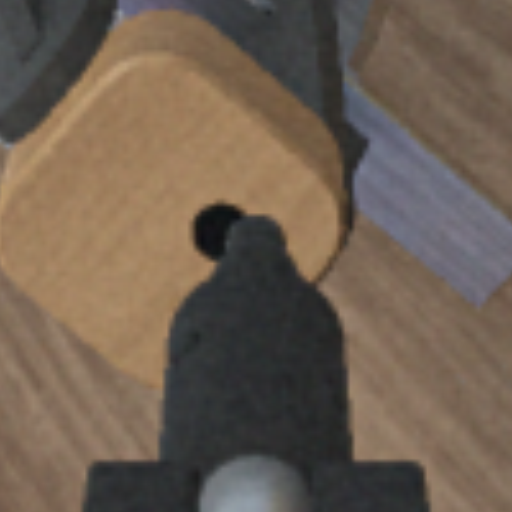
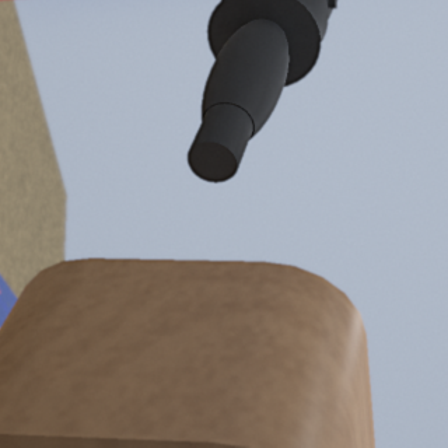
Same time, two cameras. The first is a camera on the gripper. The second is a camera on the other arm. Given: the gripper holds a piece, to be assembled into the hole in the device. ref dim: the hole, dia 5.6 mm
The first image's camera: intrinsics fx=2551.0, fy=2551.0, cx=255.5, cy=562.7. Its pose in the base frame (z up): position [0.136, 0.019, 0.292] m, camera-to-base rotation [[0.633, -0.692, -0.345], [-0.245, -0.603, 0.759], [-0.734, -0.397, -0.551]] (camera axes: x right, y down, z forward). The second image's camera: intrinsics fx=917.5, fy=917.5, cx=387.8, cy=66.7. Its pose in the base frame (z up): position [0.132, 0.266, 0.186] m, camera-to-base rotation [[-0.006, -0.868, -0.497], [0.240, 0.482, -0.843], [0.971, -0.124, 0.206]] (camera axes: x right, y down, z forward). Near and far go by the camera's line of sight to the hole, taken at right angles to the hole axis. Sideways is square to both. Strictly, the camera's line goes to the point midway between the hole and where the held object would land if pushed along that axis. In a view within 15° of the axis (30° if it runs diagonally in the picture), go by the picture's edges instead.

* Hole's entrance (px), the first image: (221, 232)
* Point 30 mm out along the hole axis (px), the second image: (238, 138)
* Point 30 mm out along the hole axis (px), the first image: (217, 358)
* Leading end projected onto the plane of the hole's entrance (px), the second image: (156, 296)
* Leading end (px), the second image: (212, 162)
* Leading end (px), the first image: (256, 241)
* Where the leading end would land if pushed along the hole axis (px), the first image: (256, 176)
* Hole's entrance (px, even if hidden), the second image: (154, 352)
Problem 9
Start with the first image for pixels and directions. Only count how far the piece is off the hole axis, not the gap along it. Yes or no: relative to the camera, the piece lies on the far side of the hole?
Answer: No
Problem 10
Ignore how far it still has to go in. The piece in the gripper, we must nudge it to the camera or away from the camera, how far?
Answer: Away from the camera, 5.3 mm.
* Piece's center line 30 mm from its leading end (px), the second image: (273, 16)
